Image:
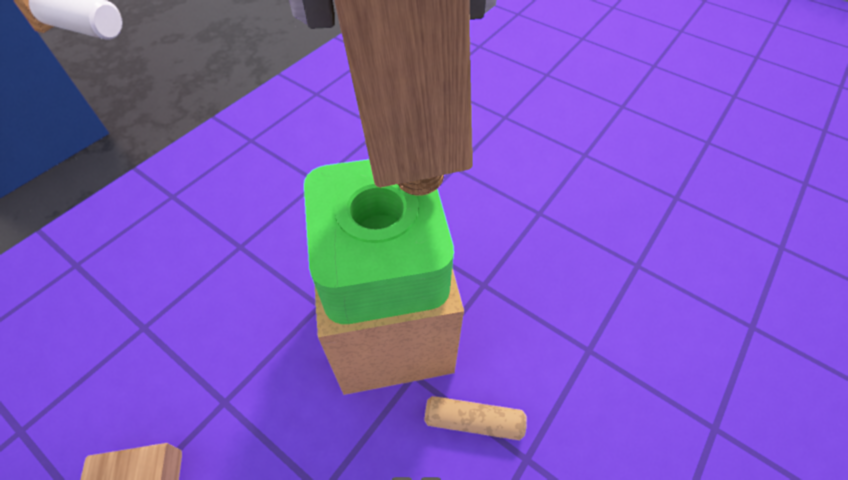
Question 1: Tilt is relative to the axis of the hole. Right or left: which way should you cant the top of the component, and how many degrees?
Right, 5 degrees

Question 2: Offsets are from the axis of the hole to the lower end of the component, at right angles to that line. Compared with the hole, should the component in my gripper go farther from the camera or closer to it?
It should go closer to the camera.

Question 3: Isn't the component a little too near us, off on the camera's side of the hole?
No

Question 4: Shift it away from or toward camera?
Toward

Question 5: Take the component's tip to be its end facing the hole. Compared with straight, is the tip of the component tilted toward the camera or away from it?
The tip is tilted 2° away from the camera.

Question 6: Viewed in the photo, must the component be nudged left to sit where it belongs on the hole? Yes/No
Yes
